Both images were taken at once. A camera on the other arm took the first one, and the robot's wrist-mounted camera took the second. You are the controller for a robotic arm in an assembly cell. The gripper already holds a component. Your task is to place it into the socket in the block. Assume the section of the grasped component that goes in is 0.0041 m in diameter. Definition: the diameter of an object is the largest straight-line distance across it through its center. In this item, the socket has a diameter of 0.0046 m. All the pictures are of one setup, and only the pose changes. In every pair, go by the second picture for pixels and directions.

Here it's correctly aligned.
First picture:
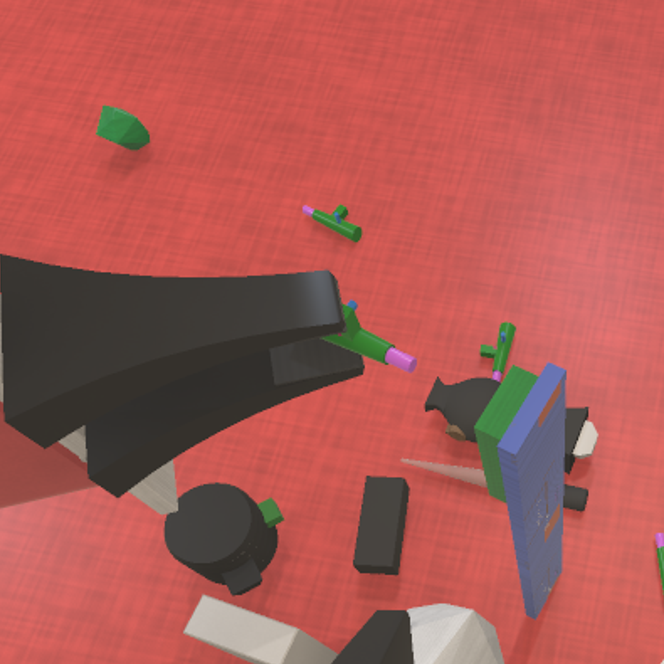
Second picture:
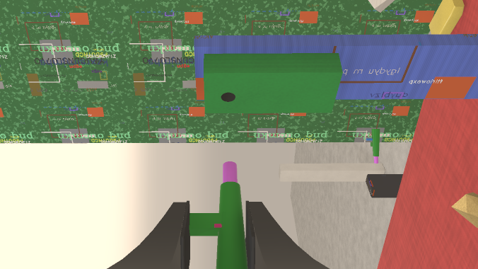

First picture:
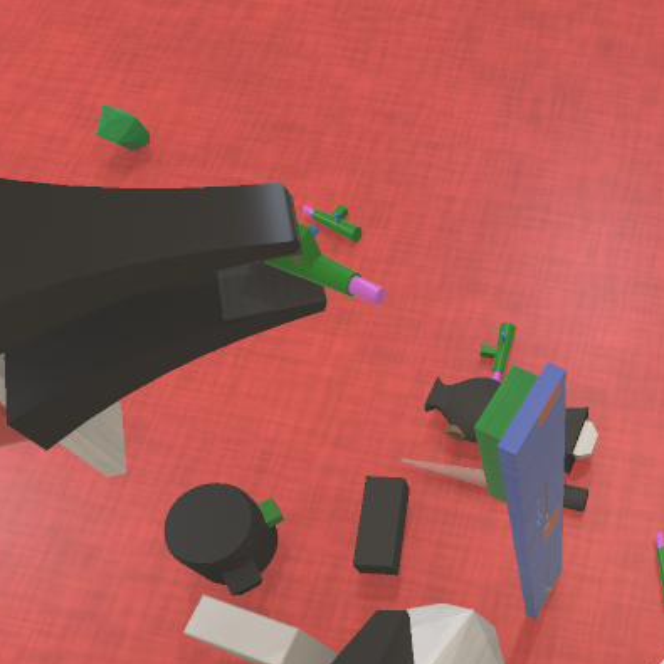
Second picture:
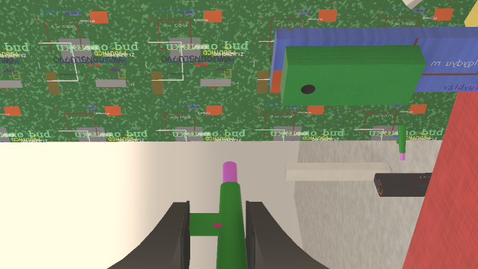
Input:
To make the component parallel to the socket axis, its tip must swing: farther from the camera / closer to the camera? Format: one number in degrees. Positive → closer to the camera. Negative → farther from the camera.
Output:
0
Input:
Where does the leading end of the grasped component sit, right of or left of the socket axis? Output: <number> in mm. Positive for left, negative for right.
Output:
25.2
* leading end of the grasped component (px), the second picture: (229, 165)

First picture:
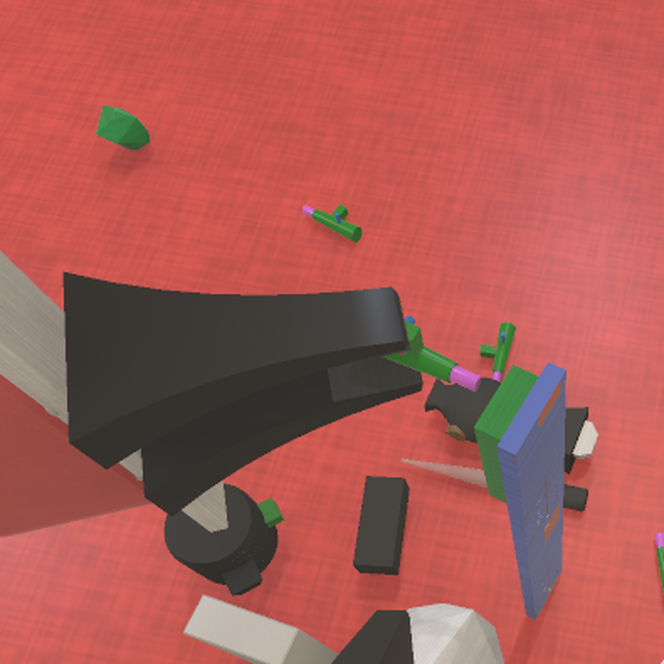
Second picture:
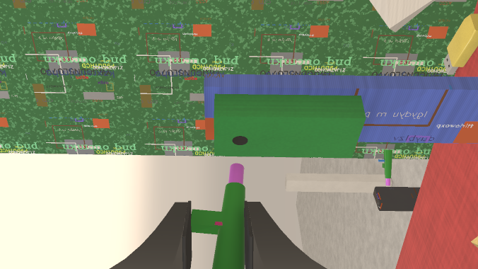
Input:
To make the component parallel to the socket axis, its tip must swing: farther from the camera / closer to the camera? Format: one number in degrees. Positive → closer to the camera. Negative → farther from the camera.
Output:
3
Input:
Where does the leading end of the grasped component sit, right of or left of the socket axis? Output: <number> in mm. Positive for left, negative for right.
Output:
1.0
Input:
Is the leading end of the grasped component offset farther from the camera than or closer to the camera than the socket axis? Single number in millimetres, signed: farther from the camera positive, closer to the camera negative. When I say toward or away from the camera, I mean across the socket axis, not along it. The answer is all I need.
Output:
2.5
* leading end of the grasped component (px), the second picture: (237, 167)

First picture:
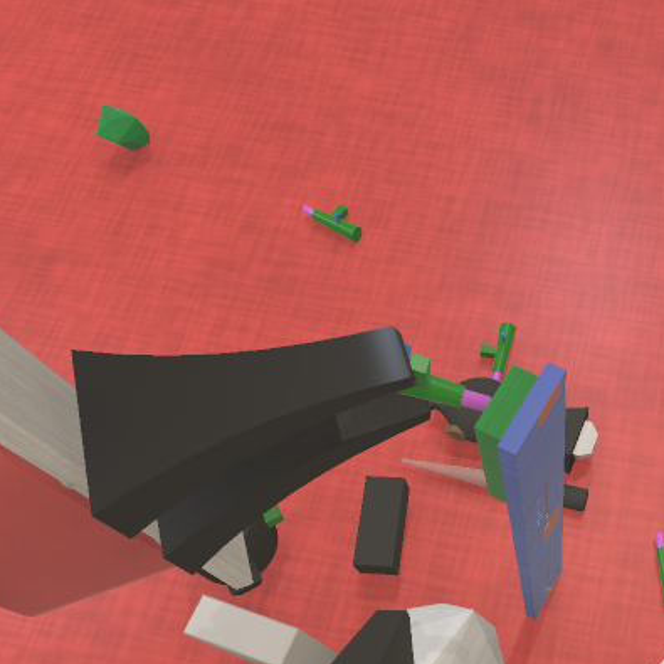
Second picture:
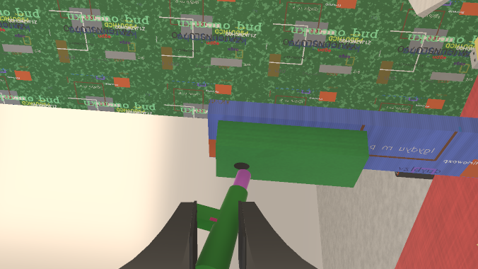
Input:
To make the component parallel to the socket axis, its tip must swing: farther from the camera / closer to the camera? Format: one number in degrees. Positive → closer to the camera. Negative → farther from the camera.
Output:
15
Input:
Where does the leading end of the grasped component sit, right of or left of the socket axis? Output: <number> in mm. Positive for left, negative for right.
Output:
-0.9
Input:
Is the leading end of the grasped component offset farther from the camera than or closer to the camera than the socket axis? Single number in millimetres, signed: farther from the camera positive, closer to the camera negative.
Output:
-0.4
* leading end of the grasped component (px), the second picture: (244, 173)

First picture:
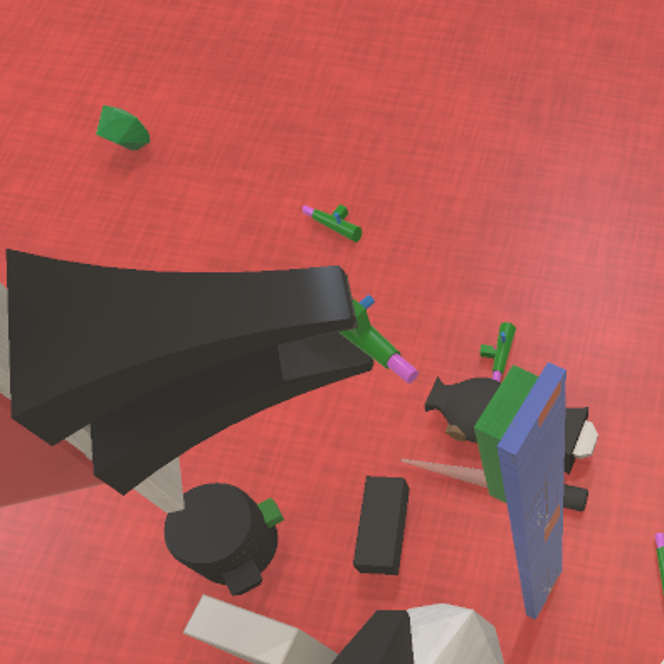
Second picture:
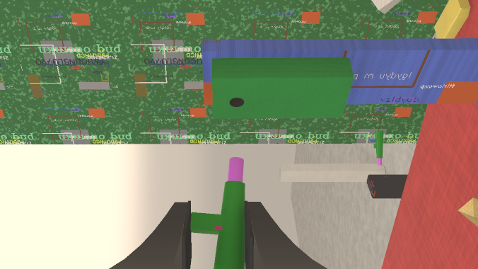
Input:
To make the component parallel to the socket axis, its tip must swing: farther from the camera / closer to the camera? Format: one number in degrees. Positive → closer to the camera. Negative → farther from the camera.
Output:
-13
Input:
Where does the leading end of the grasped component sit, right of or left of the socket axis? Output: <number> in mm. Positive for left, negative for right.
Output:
0.6
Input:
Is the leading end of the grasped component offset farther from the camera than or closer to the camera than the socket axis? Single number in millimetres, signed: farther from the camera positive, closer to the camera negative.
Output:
-3.2
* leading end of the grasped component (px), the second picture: (236, 159)
